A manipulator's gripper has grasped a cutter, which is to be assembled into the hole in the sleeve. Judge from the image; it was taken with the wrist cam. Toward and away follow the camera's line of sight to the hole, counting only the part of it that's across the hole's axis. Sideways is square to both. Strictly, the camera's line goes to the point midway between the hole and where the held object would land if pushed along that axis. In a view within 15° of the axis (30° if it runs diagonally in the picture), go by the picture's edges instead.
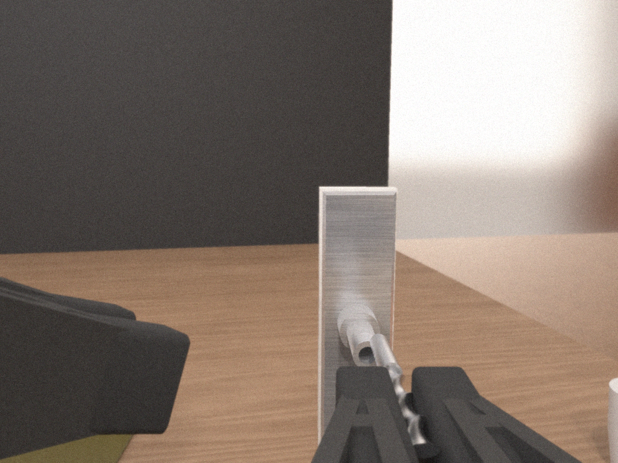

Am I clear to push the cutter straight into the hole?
Not yet. Tilt the cutter's rear end 9 degrees further from the camera, pivoting on its leading end. Shift the cutter 3.7 mm to the left and 2.9 mm further from the camera. Then guide it straight in.
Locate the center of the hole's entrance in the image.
(367, 355)
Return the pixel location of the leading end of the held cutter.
(378, 342)
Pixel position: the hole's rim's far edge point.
(370, 363)
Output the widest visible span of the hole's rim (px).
18 px
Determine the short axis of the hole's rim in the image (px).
17 px
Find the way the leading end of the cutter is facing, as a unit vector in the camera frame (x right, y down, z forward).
[0.04, -0.01, 1.00]
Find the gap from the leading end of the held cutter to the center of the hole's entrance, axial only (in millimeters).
1.5 mm
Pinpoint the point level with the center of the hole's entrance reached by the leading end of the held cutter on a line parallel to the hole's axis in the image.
(377, 340)
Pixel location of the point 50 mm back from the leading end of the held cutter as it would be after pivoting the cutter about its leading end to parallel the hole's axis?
(424, 453)
